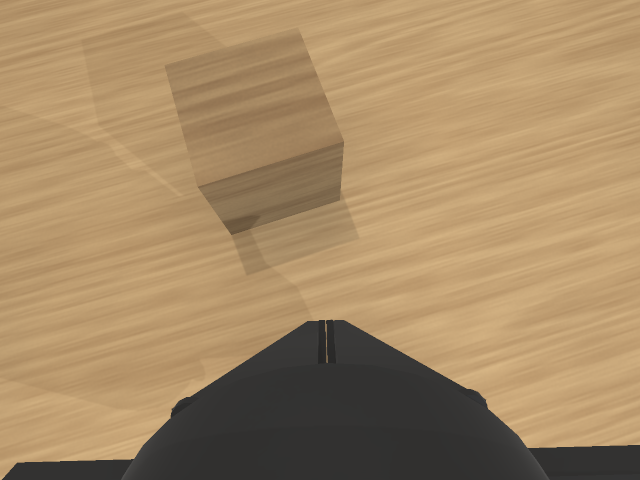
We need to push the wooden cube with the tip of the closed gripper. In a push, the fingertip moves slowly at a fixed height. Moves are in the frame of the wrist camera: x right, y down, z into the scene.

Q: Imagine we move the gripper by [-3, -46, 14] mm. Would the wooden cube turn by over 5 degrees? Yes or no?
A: Yes
